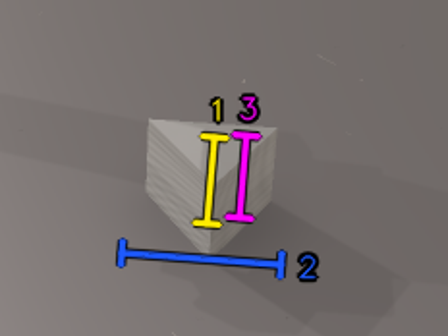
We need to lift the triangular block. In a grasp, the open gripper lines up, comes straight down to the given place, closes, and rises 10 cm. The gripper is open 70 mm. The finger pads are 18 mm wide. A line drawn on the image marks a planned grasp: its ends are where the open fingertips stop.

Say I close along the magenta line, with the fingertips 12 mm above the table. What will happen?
A finger hits the triangular block on the way in.
